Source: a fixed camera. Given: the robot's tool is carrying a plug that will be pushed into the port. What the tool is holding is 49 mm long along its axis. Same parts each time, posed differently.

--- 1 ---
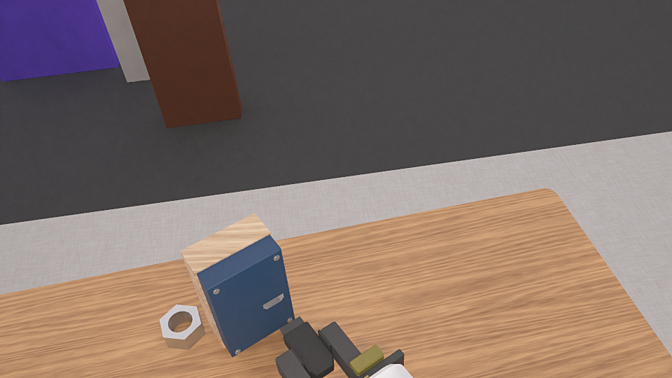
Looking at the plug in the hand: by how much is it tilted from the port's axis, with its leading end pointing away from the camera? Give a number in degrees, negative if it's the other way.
0
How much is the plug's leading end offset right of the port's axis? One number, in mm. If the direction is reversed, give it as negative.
0.0
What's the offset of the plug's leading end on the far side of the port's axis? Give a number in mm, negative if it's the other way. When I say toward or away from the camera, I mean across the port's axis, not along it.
0.0
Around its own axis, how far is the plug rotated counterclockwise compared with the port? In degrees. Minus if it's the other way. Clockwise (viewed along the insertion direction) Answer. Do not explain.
0
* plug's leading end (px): (290, 324)
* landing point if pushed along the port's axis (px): (273, 302)
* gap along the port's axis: 25.4 mm

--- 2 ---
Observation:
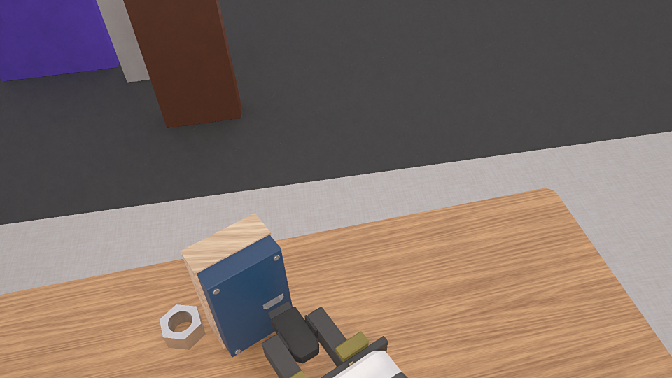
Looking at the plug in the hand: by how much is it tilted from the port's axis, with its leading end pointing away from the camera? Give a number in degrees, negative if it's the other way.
1
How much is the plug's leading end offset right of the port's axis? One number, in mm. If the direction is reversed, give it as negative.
-0.1
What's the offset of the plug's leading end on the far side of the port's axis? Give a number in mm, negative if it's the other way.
0.1
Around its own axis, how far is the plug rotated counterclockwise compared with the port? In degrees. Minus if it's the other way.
1
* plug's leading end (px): (278, 309)
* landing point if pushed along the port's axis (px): (273, 302)
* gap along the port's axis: 8.2 mm
